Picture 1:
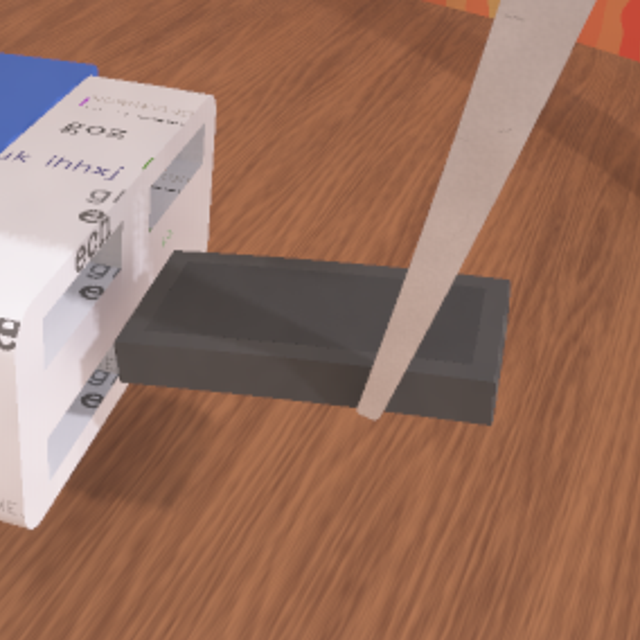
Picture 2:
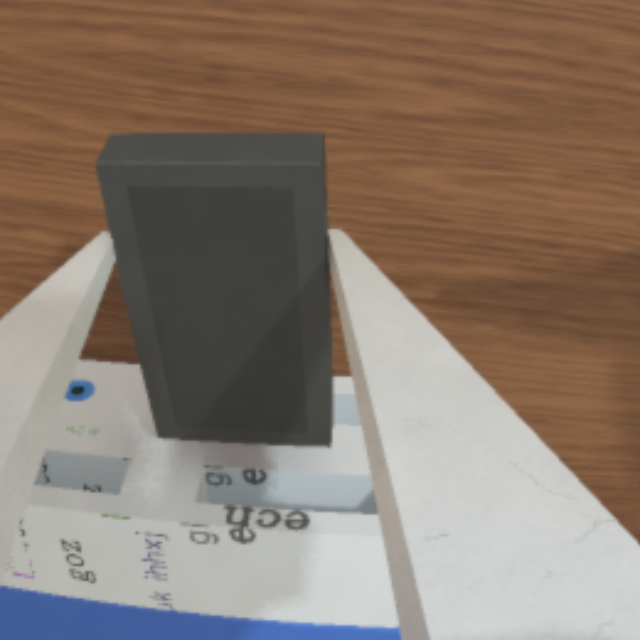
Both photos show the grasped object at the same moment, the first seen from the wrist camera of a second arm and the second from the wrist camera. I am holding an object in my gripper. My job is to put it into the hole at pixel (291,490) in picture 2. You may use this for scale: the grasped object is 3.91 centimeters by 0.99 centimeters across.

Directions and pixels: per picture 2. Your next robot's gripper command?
Tilt the object's rear end 2.6 degrees right and 9.1 degrees farther from the camera, pivoting on its tip. Move the object 9.5 mm right and 11.0 mm closer to the camera. Then slide it straight in.
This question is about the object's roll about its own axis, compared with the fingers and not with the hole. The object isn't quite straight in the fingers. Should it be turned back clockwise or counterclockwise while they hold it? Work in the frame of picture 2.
It should be turned back counterclockwise, 7.4 degrees.
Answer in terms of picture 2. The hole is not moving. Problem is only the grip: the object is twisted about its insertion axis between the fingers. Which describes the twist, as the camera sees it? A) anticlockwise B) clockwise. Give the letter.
B
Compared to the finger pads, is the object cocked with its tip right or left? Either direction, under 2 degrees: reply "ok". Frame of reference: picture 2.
right
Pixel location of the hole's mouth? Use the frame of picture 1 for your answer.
[85, 291]
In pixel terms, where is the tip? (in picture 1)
[147, 312]
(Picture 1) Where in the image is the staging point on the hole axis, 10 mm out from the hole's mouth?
[131, 301]
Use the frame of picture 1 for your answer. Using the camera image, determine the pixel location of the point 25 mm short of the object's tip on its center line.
[260, 321]
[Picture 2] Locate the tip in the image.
[246, 427]
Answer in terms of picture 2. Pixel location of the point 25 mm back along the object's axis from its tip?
[236, 351]
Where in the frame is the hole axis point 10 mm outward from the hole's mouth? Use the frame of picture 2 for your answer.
[290, 458]
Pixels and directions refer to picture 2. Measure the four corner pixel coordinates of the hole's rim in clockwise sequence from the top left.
[204, 465], [384, 476], [383, 514], [194, 502]
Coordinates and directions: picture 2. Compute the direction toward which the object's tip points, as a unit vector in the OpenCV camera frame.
[0.07, 0.83, 0.56]
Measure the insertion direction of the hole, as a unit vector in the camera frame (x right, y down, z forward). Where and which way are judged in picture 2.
[0.03, 0.91, 0.42]
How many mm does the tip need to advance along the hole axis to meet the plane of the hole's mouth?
9.7 mm
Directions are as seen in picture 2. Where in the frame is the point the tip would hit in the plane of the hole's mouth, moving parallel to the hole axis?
[248, 458]
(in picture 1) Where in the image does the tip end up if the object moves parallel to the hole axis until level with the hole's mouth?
[105, 303]
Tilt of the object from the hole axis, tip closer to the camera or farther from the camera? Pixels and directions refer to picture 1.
farther
